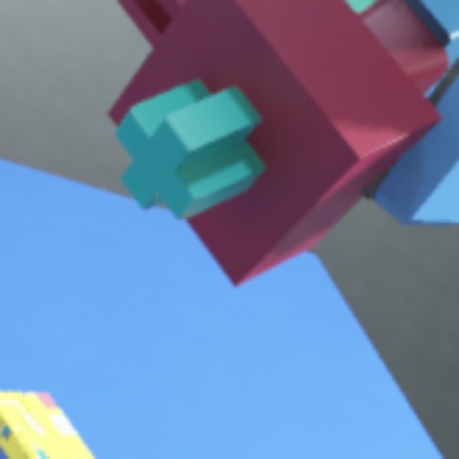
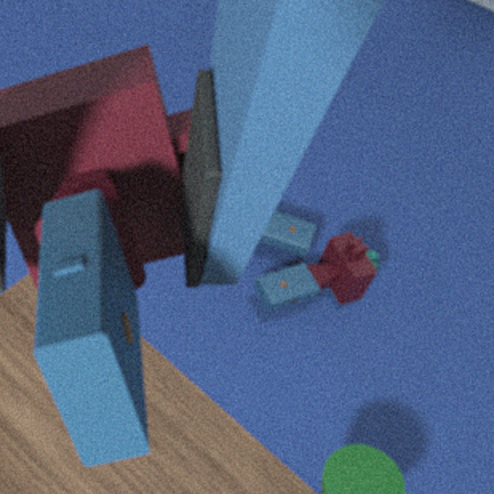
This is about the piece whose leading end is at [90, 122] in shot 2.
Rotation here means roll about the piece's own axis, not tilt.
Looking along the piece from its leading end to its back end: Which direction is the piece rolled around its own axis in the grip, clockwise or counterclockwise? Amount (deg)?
clockwise, 16°

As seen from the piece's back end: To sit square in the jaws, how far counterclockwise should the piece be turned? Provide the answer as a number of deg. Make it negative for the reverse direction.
-16

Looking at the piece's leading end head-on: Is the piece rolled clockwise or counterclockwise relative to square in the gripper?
clockwise

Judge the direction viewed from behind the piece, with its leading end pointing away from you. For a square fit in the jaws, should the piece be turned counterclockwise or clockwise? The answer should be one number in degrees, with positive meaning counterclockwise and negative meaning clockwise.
-16

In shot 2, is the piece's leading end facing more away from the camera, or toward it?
away
